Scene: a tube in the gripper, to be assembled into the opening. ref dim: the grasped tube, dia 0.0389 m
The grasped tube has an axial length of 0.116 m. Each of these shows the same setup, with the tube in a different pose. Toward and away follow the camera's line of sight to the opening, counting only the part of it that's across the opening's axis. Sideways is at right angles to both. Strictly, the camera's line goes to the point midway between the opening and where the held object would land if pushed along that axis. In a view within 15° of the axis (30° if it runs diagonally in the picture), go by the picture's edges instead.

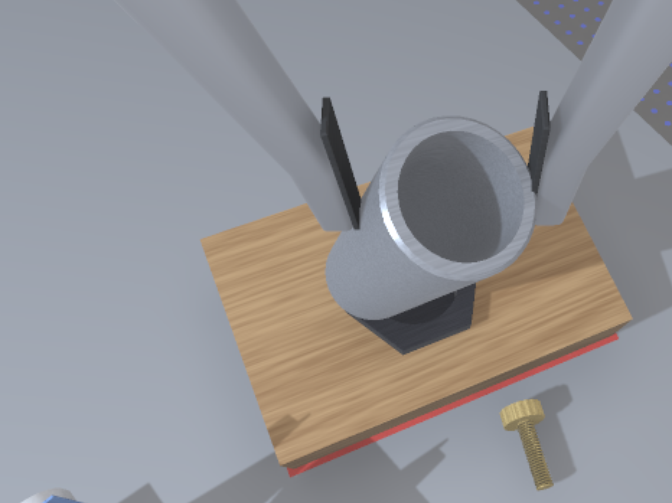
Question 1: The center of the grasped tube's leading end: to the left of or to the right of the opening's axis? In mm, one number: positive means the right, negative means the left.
-16.6
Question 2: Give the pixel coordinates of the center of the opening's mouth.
(413, 280)
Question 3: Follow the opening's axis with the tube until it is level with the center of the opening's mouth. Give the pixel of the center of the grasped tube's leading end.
(373, 279)
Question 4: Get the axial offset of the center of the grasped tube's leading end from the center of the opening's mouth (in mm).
7.1 mm

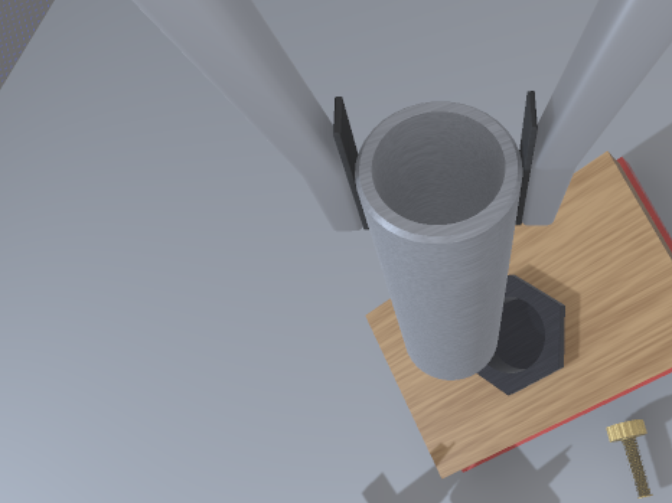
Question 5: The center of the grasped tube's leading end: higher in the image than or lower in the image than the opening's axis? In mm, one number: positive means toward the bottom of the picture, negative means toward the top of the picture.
-2.7
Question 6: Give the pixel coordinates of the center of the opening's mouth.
(508, 335)
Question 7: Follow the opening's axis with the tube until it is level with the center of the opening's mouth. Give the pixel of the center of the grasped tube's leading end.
(509, 329)
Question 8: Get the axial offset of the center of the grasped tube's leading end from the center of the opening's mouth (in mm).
65.8 mm

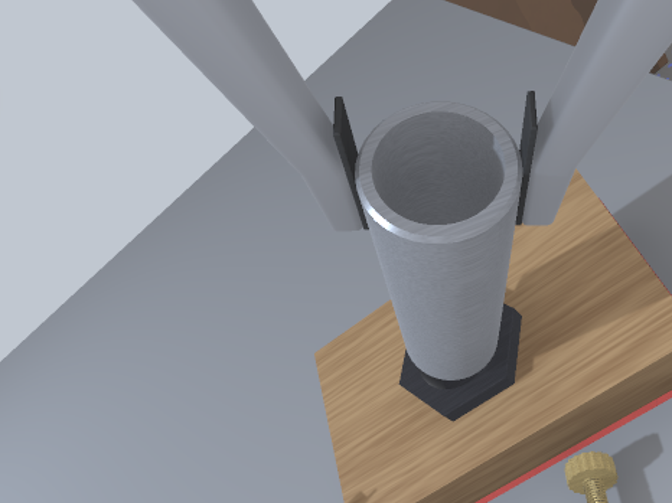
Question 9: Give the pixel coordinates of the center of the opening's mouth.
(454, 347)
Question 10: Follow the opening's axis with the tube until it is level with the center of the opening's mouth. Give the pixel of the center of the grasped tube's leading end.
(466, 347)
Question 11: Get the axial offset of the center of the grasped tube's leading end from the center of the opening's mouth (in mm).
12.7 mm

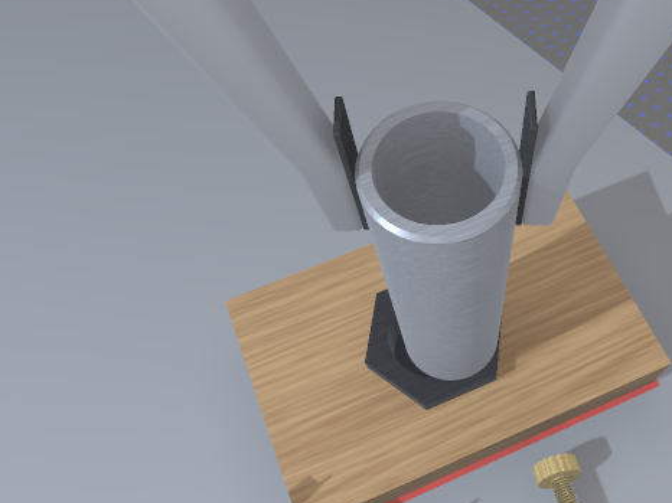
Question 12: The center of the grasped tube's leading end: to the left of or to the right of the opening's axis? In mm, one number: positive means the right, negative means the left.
6.6
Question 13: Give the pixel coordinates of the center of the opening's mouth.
(434, 332)
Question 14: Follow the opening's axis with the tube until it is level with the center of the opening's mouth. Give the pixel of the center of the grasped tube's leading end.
(451, 335)
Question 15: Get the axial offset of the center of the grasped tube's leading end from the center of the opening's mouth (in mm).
0.8 mm

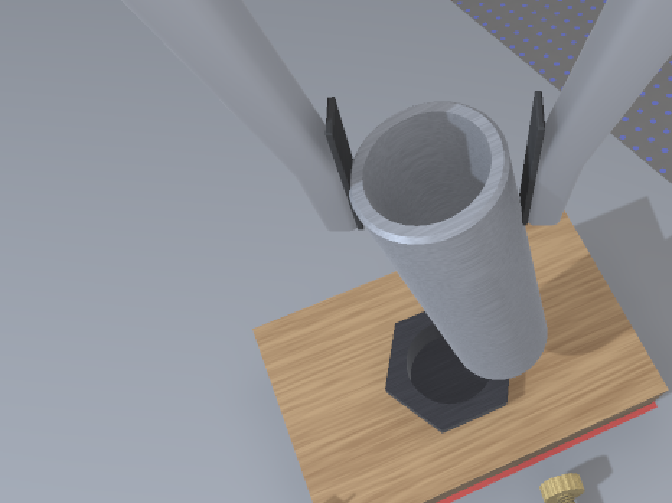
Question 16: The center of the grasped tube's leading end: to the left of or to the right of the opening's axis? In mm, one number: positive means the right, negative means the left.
21.0
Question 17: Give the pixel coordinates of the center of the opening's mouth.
(449, 361)
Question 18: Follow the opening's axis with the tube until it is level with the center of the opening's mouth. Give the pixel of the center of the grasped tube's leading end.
(496, 352)
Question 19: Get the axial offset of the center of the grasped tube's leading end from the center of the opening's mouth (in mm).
24.9 mm

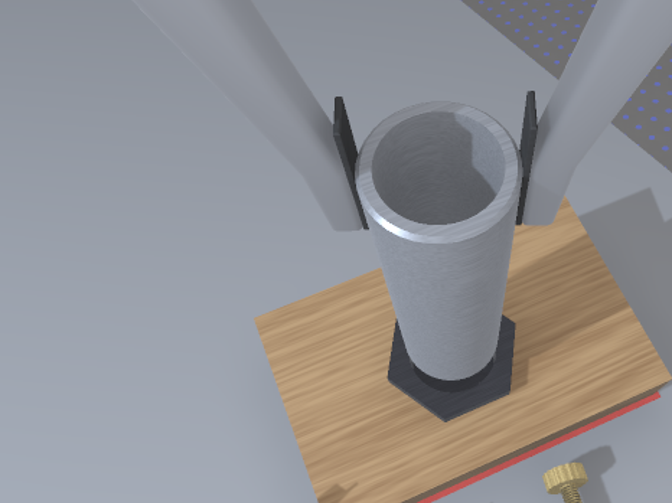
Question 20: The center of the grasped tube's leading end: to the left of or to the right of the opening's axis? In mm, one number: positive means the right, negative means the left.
0.0
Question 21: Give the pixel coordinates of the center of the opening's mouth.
(452, 349)
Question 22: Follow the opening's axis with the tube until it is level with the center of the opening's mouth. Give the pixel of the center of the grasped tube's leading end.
(452, 349)
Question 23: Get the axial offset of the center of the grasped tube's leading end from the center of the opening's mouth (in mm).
19.8 mm

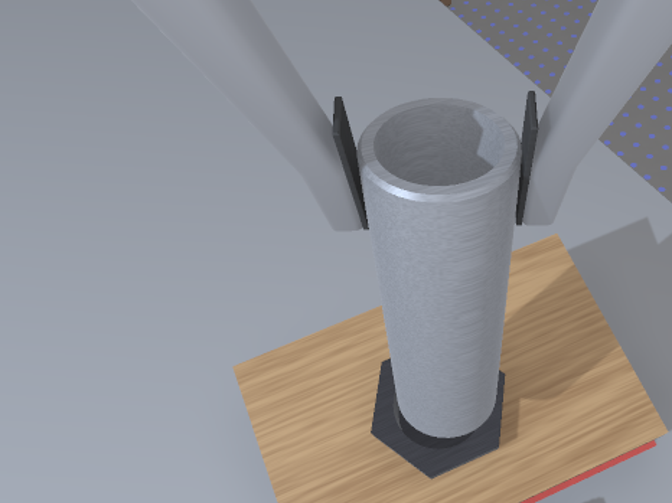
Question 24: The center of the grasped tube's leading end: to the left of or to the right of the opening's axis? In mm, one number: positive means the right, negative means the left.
4.0
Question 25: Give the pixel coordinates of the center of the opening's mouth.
(438, 402)
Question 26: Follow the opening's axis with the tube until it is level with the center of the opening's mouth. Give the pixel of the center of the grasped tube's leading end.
(448, 404)
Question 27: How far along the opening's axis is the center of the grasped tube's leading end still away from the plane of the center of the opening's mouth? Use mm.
Hard to tell from nearly end-on: probably 16 to 43 mm. A look from the side would settle it.
